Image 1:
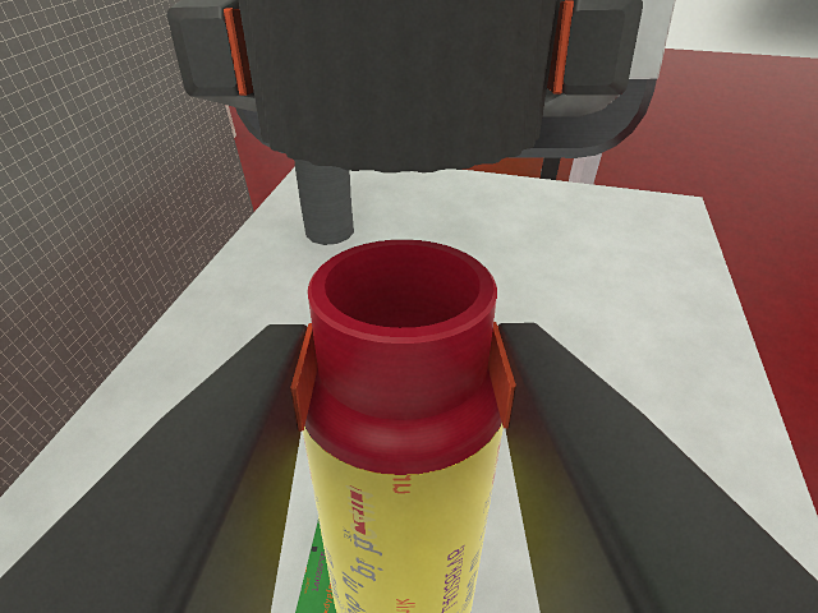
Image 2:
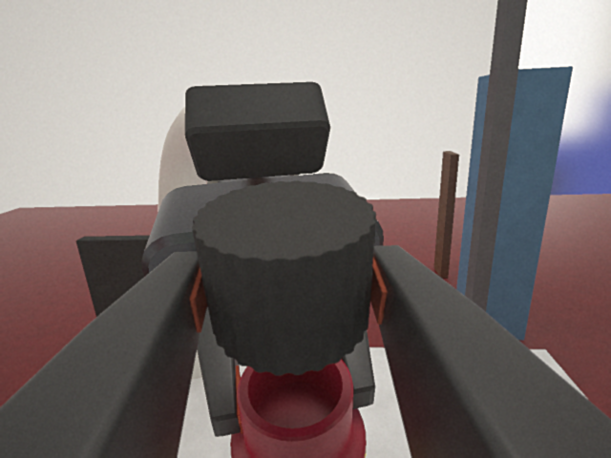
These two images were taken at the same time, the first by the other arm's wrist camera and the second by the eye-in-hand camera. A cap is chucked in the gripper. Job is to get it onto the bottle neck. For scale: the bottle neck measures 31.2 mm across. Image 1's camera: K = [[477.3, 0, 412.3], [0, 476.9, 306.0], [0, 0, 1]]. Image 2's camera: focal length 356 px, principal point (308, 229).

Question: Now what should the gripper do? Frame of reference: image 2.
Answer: It's lined up and straight, so slide it straight on.
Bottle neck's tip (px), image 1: (402, 280)
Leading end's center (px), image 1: (400, 126)
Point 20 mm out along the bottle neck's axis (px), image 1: (402, 160)
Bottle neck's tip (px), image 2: (295, 383)
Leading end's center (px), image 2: (291, 311)
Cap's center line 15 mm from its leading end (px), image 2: (287, 258)
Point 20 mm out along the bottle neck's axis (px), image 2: (291, 326)
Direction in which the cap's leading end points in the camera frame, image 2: [0.03, 0.89, 0.46]
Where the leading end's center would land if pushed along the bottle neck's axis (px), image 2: (295, 382)
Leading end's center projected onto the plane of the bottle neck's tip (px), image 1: (401, 280)
